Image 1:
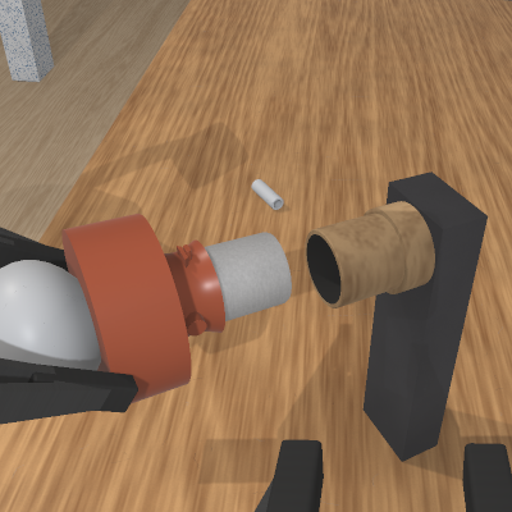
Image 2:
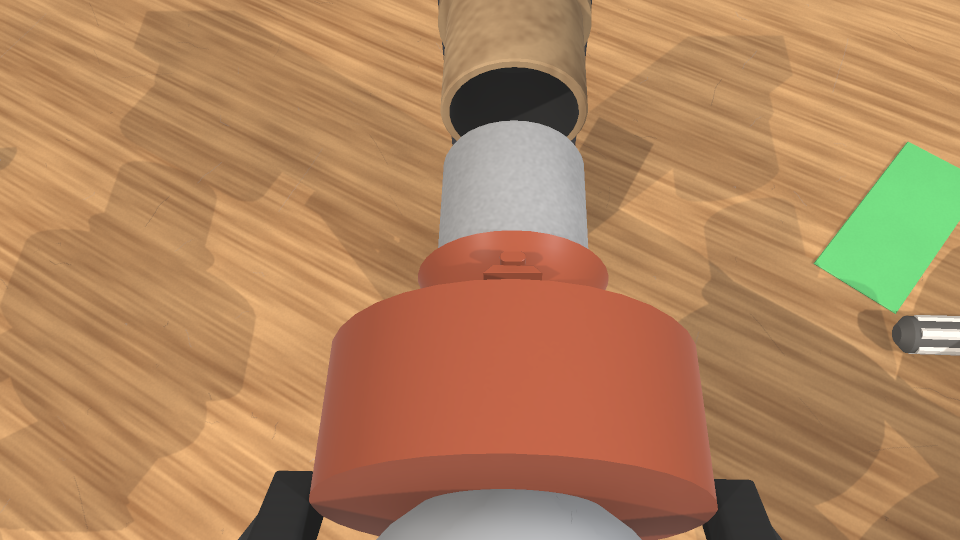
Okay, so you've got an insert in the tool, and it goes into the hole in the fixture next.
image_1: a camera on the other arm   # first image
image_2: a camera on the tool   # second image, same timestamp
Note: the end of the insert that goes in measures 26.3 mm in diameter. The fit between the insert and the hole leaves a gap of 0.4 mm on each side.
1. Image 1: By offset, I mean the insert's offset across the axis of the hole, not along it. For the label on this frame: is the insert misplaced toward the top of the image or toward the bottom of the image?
Top
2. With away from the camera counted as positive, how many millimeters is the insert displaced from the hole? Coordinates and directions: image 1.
-5 mm
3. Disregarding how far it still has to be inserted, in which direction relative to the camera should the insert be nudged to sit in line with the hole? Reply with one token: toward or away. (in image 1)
away
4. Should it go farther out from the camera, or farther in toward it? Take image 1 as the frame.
Farther out from the camera, 5 mm.
